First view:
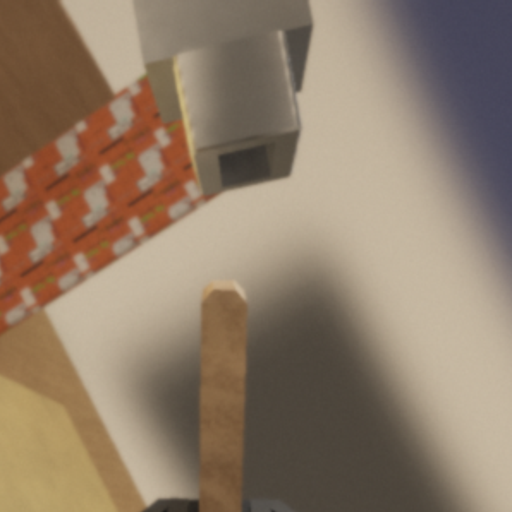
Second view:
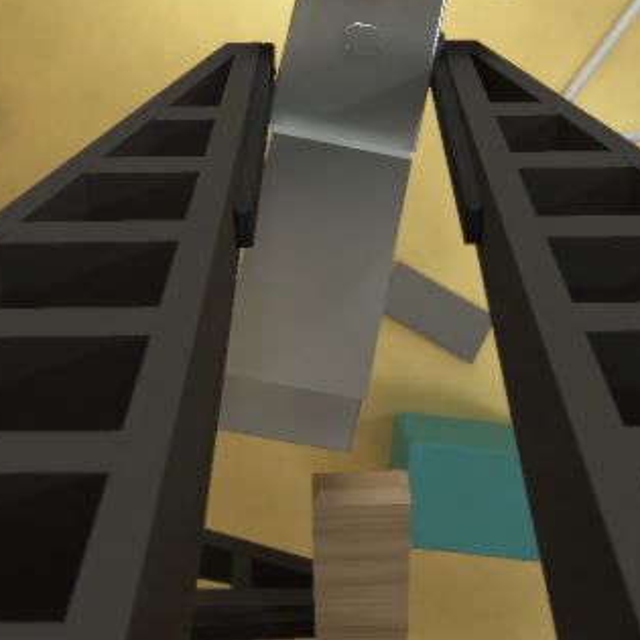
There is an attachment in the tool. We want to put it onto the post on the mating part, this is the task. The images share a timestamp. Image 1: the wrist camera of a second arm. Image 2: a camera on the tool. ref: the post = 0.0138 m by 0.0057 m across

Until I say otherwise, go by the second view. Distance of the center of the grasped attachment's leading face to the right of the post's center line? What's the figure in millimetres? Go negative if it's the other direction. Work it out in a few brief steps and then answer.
Leading end at (277, 415), post at (360, 480)
Gap along the axis ≈ 14.2 mm
Pushed straight on, it lands at (281, 494)
Its miss has a component of 79.1 px to the left
Scale that way ≈ 7.16 px/mm
Offset = 79.1 / 7.16 = 11.0 mm
Answer: -11.0
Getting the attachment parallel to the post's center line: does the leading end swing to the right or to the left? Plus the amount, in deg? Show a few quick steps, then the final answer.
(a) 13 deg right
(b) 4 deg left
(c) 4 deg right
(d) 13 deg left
Leading end at (277, 415)
50 mm back along its center line: (357, 53)
If it were straight, that would be at (261, 73)
The difference has a component of 96.4 px to the right
At about 8.47 px/mm, that's 96.4 / 8.47 = 11.4 mm
Its rear end leans asin(11.4 / 50) = 13° that way, so its leading end points to the left
Answer: a
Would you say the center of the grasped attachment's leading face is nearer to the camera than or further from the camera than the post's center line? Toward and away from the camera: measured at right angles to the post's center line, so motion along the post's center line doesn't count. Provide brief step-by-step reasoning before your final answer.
The second view: leading end at (277, 415), post at (360, 480)
The first view: leading end at (246, 166), post at (223, 285)
Let g be the gap along the axis, d the offset away from the second view's camera, and s the offset to the right in the second view
s ≈ -11.0 mm
In the second view it looks 7.7 mm out along the axis: 0.68 g + 0.74 d + 0.04 s = 7.7
In the first view it looks 13.0 mm out along the axis: 0.99 g + 0.11 s = 13.0
Solving: g = 14.4 mm, d = -2.2 mm
Answer: Nearer
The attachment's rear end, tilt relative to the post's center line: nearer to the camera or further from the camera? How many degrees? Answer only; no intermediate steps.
Further, 13 deg
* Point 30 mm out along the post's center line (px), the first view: (229, 23)
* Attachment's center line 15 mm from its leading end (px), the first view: (219, 26)
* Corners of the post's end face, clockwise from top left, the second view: (321, 473), (398, 471), (399, 487), (321, 489)
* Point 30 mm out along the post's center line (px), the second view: (359, 306)
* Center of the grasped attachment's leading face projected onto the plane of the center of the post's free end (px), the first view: (242, 295)
